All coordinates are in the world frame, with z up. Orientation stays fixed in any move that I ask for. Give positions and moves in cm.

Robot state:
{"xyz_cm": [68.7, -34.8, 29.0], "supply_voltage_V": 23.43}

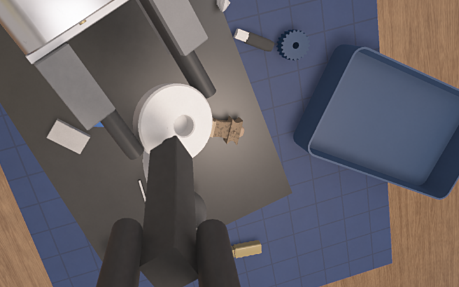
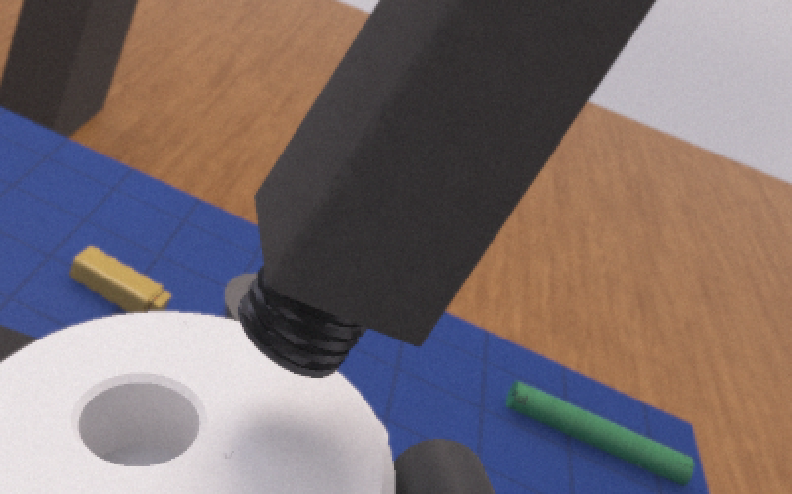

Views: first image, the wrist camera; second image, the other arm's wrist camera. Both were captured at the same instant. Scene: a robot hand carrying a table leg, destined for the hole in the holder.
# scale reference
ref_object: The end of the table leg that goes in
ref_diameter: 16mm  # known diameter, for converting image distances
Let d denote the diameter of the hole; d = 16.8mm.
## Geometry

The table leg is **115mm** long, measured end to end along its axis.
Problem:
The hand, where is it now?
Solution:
[68.7, -34.8, 29.0]

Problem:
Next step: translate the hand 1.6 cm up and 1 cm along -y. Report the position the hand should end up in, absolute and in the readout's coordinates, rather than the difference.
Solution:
[68.7, -35.8, 30.6]

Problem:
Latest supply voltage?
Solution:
23.43 V
